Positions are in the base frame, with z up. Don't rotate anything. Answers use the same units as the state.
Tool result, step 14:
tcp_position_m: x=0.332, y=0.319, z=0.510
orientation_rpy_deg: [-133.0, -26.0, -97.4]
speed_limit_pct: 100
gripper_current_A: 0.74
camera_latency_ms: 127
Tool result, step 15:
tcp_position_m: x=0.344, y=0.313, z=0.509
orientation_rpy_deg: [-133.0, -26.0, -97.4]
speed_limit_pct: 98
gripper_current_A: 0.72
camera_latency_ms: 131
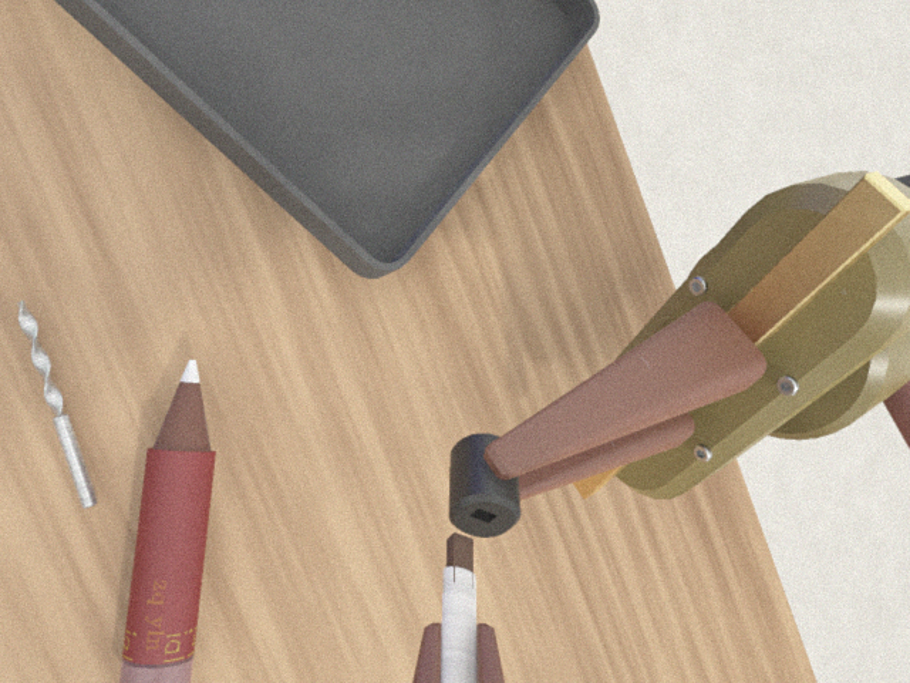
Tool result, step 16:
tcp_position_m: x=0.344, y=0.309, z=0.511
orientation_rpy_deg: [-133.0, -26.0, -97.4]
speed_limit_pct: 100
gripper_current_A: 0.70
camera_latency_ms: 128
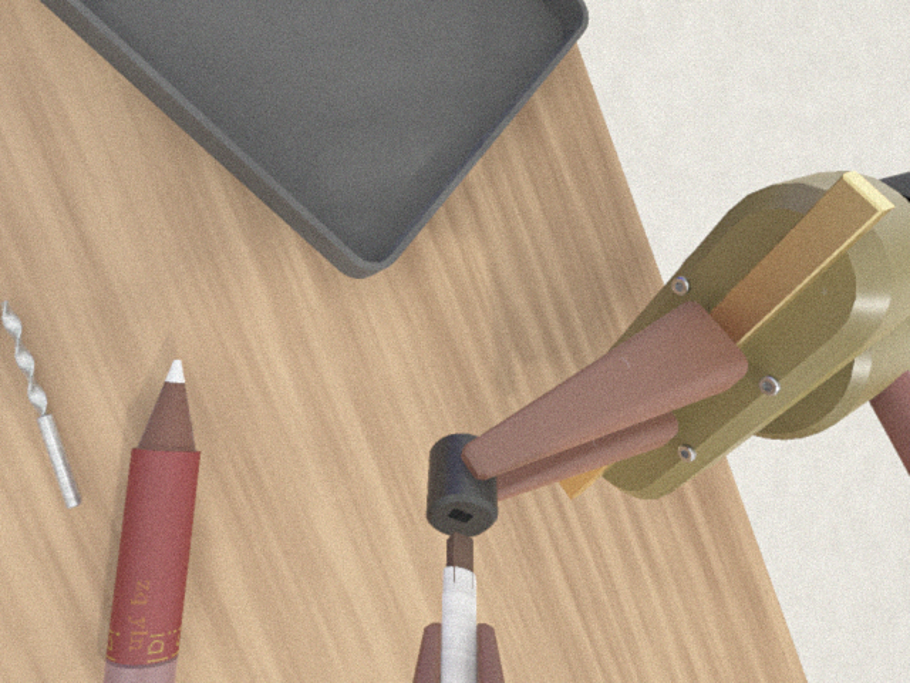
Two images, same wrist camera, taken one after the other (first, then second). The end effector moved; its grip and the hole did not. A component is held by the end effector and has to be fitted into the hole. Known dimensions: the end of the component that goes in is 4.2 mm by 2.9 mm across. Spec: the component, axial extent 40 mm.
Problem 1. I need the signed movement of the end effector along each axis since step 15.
x=0.000, y=-0.004, z=0.002
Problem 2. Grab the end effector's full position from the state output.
x=0.344, y=0.309, z=0.511
